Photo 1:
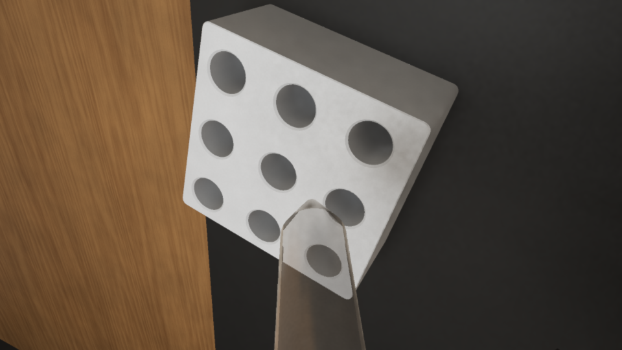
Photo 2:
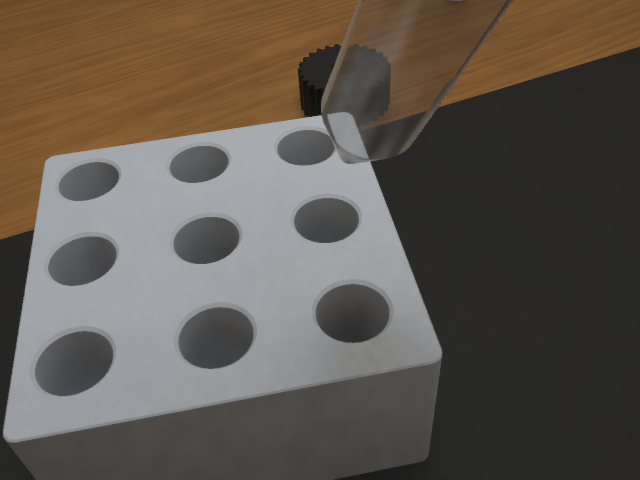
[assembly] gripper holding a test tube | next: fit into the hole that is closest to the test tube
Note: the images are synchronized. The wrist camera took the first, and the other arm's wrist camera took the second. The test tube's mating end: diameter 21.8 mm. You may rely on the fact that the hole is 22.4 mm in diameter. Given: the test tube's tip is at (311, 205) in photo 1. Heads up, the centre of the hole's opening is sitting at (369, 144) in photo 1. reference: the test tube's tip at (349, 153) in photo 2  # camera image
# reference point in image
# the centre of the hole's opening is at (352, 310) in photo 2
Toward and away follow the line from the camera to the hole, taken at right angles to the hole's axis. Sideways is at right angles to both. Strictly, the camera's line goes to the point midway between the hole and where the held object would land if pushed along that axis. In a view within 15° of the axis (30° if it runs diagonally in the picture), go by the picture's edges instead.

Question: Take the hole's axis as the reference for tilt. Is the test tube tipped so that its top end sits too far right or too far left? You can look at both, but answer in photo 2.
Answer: right

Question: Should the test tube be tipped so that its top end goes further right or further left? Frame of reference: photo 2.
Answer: left

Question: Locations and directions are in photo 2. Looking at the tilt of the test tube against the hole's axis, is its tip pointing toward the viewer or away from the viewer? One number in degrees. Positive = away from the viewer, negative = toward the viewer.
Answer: 25.1

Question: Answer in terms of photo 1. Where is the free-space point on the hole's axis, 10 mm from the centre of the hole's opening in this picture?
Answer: (361, 152)

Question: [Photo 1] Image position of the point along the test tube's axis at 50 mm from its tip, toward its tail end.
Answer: (317, 301)

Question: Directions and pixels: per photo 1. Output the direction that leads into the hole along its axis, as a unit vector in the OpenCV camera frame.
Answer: [0.45, -0.43, 0.78]

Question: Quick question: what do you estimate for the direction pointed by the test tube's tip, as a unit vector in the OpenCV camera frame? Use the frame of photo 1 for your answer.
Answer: [-0.03, -0.46, 0.89]

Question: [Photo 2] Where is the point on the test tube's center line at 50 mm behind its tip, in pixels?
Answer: (418, 24)

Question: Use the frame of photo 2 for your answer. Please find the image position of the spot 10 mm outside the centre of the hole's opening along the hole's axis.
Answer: (351, 288)

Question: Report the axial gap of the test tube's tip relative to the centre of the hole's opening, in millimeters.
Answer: 59.5 mm

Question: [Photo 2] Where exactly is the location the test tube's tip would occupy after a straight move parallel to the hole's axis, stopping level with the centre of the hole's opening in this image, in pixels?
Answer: (353, 309)

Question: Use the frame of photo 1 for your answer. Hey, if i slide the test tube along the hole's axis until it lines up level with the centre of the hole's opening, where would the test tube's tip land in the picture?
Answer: (369, 143)
